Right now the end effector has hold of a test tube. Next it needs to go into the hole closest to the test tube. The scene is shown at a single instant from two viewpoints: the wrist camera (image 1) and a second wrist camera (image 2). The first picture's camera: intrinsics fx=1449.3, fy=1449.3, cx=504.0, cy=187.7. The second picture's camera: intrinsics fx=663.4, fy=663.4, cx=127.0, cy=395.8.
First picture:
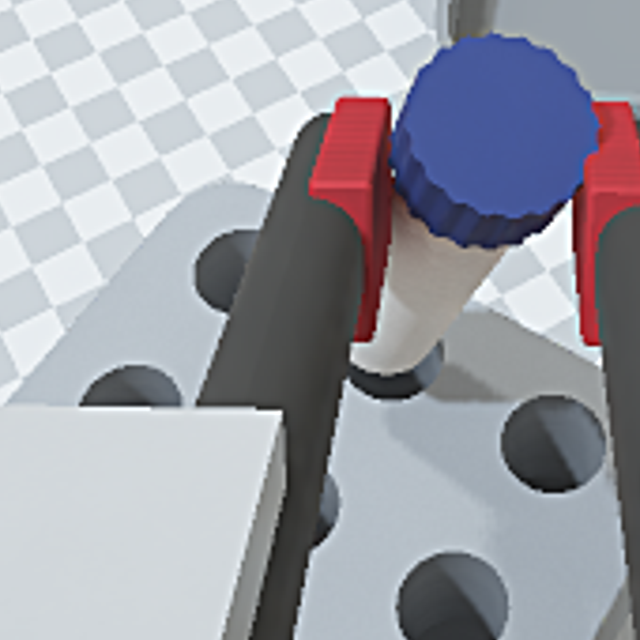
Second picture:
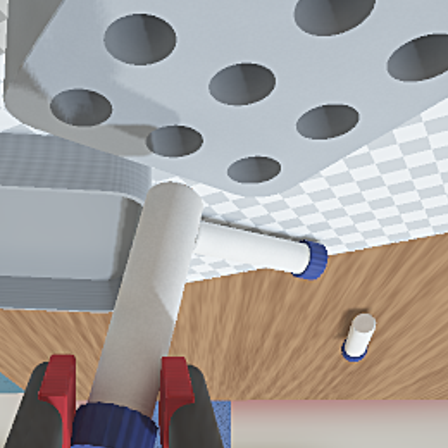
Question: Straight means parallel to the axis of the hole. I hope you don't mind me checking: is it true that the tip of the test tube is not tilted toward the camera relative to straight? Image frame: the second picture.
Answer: Yes

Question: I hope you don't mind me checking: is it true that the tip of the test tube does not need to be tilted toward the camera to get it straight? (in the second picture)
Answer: No

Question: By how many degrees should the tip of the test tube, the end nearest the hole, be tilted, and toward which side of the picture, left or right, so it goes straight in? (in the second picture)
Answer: 12° to the left

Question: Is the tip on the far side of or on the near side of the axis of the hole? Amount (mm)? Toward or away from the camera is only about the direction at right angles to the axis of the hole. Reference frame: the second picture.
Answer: near side, 5 mm
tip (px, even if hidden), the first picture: (384, 322)
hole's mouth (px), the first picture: (392, 354)
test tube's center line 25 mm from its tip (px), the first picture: (414, 273)
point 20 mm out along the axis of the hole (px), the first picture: (386, 293)
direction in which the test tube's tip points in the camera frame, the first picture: [-0.23, 0.34, 0.91]
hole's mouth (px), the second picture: (174, 142)
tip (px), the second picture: (175, 199)
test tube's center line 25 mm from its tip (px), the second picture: (155, 276)
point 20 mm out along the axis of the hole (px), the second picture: (174, 208)
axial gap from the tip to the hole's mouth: 20 mm
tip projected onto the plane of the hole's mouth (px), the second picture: (175, 132)
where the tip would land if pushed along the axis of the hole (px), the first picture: (391, 382)

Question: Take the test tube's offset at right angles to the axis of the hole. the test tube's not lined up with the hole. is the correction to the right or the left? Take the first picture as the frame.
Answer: to the right

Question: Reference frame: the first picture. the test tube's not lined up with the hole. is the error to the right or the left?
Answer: to the left
